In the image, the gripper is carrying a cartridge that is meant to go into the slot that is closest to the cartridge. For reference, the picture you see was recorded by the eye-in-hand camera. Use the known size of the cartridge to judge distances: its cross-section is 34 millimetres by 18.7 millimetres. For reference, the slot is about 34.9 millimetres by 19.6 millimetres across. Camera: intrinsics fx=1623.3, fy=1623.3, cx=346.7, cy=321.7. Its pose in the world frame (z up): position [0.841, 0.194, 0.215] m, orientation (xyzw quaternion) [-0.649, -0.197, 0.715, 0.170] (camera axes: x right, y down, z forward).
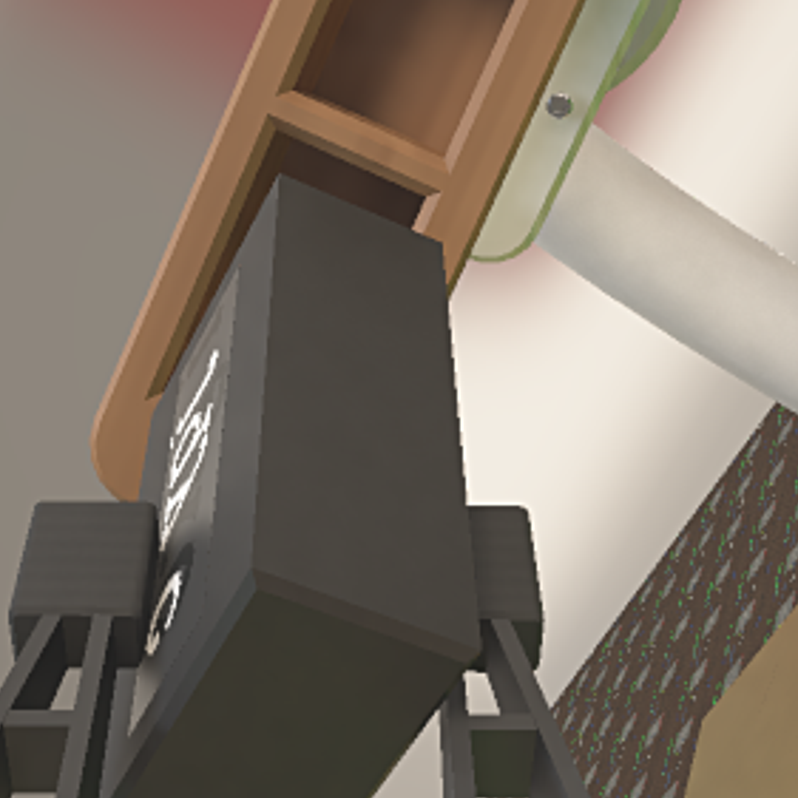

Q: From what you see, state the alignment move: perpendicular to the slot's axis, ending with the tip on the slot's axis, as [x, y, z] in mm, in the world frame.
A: [0.2, 0.0, 2.7]
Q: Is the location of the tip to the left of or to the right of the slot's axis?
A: right
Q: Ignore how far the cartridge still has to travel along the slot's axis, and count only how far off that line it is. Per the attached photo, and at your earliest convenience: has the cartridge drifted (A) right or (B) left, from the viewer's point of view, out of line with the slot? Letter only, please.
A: A
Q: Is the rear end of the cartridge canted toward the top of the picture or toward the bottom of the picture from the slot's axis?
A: down
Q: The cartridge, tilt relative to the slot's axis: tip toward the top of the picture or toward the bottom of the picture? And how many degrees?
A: up, 27°
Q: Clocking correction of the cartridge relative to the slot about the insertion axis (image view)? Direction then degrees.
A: CCW 3 deg
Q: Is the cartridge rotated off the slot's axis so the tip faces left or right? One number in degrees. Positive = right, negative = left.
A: -5
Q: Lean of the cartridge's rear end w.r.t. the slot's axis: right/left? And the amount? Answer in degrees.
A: right, 5°
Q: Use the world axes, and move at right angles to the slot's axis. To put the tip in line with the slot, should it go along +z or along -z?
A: +z
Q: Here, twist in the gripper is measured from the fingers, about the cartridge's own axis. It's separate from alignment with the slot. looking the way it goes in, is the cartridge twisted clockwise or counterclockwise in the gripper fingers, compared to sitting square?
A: clockwise
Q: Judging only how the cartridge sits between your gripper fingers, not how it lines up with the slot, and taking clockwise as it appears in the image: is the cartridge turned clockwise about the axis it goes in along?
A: Yes
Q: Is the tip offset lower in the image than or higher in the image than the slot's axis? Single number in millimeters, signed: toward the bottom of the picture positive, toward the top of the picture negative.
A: 1
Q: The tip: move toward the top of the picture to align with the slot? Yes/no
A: yes
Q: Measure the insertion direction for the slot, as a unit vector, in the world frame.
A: [-0.99, 0.09, 0.06]
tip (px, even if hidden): (292, 327)
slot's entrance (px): (290, 298)
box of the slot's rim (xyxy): [159, 129, 426, 462]
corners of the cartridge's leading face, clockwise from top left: (284, 179), (430, 241), (299, 458), (163, 406)
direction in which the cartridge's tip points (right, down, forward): [0.00, -0.55, 0.83]
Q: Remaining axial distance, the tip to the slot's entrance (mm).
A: Can't tell exactly from nearly end-on: probably 14 to 34 mm. A side view would settle it.
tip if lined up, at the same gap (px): (270, 314)
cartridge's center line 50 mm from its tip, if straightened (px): (211, 406)
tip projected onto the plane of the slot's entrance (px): (310, 309)
